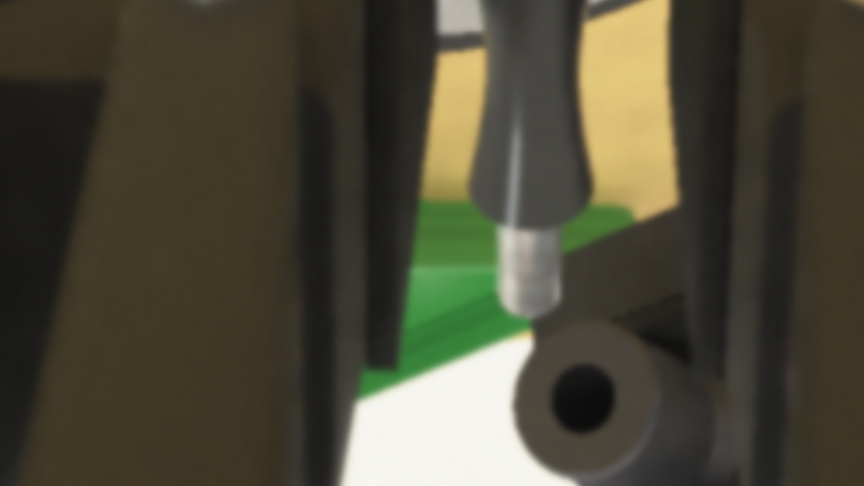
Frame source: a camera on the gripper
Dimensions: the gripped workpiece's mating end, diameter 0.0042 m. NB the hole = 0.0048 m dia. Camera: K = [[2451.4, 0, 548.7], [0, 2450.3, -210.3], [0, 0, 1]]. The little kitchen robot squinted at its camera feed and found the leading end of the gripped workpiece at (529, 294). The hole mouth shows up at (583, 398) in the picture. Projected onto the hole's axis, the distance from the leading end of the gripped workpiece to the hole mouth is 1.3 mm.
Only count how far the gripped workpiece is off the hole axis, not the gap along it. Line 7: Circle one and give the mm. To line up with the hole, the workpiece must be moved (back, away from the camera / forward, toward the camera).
Forward, toward the camera, 6.5 mm
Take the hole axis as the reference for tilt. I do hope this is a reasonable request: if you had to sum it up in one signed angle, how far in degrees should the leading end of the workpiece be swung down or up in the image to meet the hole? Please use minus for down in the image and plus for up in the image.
+33°
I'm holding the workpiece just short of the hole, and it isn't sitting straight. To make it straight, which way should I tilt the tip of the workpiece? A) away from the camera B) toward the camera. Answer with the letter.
B
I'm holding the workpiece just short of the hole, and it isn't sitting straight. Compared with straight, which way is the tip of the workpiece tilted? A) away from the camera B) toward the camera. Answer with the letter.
A
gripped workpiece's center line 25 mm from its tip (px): (533, 43)
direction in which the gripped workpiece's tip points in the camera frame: [-0.01, 0.76, 0.65]
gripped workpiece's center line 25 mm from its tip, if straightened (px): (378, 211)
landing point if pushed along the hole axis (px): (536, 297)
